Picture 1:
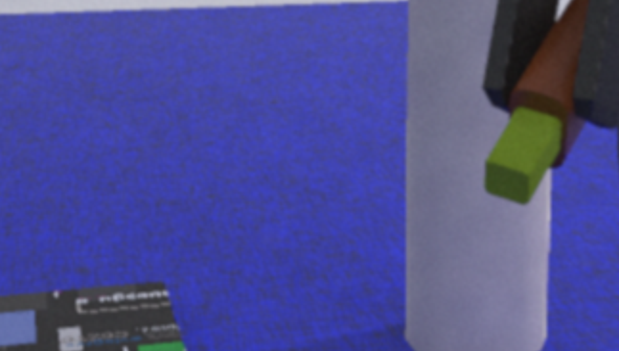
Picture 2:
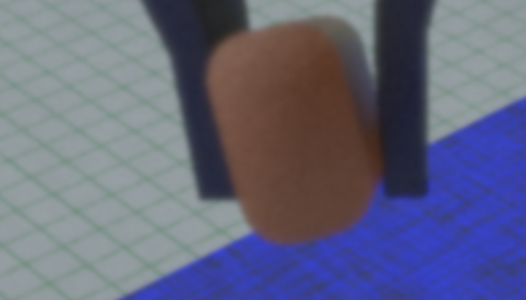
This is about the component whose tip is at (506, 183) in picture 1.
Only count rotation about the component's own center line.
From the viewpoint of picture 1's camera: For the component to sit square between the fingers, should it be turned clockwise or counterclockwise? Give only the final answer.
counterclockwise
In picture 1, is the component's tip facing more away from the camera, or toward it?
toward
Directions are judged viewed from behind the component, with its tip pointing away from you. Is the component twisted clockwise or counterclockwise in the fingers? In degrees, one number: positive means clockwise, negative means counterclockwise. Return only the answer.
-14
